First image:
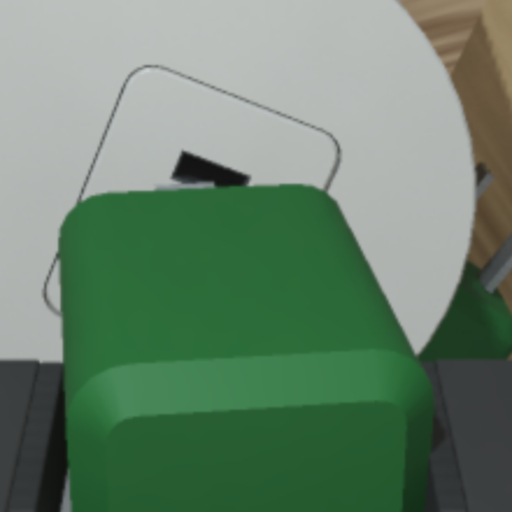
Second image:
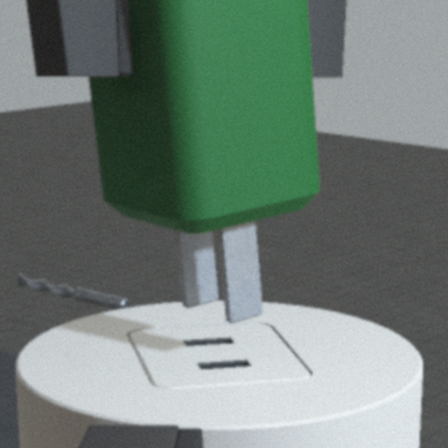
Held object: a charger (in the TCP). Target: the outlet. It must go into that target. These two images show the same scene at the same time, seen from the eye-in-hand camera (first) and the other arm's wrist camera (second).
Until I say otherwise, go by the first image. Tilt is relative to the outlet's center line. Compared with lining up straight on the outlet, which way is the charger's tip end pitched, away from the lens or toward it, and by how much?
Toward the lens, 2°

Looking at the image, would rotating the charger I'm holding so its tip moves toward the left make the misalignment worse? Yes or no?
Yes

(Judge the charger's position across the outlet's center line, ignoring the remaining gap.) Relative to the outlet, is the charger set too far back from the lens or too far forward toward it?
Too far forward toward the lens, 0.8 mm.

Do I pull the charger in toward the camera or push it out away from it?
Push it out away from the camera, 0.8 mm.

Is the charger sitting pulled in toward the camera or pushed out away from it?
Pulled in toward the camera, 0.8 mm.

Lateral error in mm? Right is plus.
-0.6 mm

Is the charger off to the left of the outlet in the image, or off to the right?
It's off to the left.

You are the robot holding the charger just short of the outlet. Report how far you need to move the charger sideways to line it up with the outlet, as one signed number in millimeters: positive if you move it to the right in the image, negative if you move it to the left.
+0.6 mm

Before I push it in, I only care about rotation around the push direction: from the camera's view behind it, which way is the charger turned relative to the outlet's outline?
Counterclockwise

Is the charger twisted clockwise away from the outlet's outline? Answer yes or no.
No
